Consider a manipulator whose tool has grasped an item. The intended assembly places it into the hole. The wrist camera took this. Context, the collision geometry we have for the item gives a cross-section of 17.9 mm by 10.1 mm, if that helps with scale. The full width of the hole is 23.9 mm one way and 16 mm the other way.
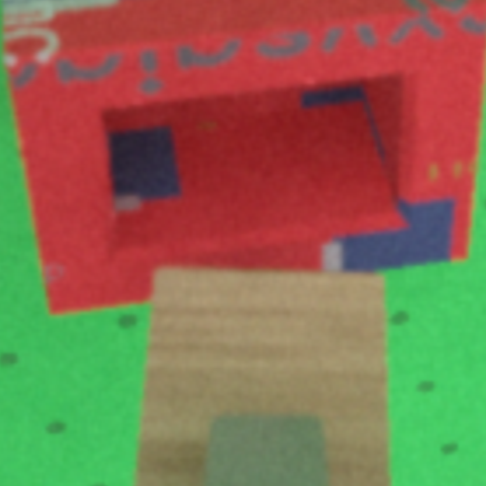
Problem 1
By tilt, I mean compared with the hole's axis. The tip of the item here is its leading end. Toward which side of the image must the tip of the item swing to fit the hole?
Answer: Left

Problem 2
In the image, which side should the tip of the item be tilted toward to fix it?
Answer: Left

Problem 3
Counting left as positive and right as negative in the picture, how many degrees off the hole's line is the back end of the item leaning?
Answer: 11.3°

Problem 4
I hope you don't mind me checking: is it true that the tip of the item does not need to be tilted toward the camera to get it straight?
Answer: Yes

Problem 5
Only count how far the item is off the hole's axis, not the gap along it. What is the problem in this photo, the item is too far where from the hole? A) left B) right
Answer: A

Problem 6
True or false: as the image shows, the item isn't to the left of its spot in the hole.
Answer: False

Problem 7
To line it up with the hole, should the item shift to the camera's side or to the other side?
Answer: the camera's side

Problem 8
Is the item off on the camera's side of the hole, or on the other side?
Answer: the other side

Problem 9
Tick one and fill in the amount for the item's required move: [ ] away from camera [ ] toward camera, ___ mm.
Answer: Toward camera, 8 mm
